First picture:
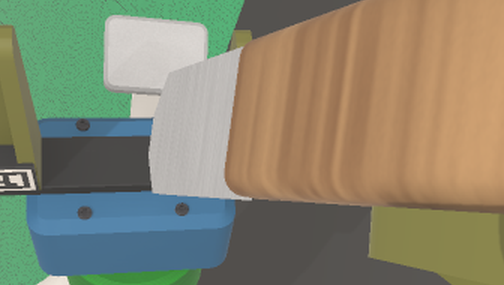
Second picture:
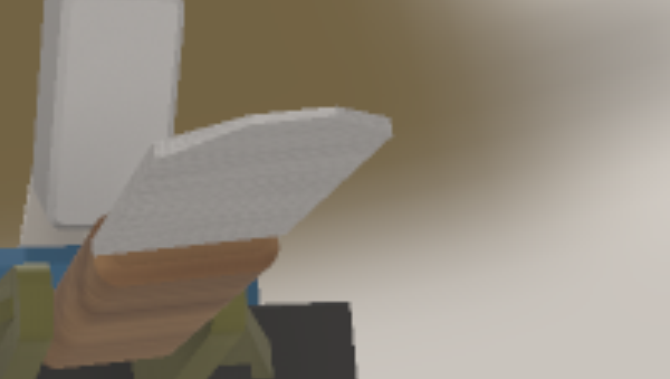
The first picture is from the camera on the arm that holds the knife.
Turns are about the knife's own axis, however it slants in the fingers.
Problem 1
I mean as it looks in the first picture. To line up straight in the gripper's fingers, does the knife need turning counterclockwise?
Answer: yes

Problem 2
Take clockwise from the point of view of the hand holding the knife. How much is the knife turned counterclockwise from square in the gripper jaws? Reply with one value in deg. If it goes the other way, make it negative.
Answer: -4

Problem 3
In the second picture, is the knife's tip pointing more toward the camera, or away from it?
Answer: toward

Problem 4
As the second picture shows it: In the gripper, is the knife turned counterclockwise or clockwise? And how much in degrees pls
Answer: counterclockwise, 4°
